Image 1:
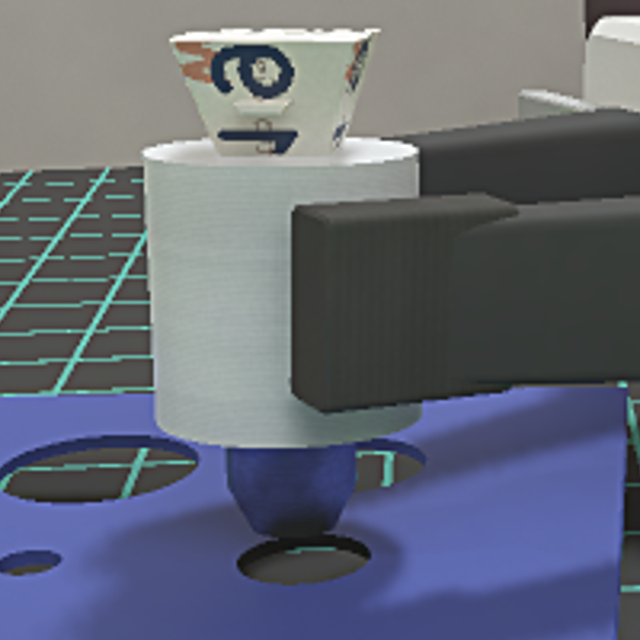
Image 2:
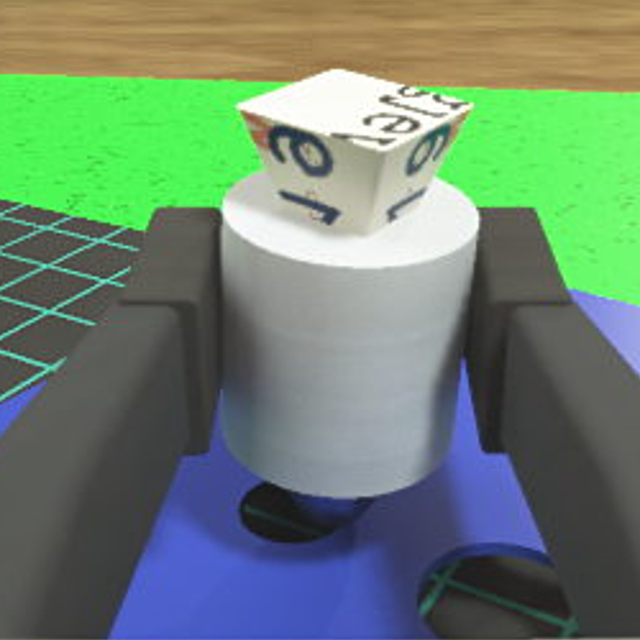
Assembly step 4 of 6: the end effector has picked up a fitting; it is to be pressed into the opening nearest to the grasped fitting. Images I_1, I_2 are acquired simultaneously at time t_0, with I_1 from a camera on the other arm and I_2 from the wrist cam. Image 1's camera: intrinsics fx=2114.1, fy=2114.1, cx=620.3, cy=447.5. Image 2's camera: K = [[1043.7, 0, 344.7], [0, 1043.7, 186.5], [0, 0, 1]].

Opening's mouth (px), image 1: (304, 558)
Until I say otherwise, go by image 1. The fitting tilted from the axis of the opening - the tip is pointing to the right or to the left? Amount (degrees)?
2.5 degrees left
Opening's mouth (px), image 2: (294, 507)
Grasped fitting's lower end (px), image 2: (332, 501)
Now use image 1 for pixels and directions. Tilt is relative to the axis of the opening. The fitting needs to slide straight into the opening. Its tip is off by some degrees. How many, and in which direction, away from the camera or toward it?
4.7 degrees, toward the camera.
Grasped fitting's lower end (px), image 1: (294, 526)
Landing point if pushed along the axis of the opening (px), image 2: (332, 513)
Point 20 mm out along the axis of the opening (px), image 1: (292, 414)
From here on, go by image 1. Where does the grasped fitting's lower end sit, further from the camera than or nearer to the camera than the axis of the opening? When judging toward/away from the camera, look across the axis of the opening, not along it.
Further
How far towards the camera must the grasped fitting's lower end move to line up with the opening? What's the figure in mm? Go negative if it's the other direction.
6.1
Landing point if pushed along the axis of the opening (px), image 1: (295, 542)
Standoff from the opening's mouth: 2.3 mm
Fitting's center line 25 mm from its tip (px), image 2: (341, 364)
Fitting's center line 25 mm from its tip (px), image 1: (288, 343)
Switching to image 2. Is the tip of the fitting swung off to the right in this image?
No.
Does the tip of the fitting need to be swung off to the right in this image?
Yes.
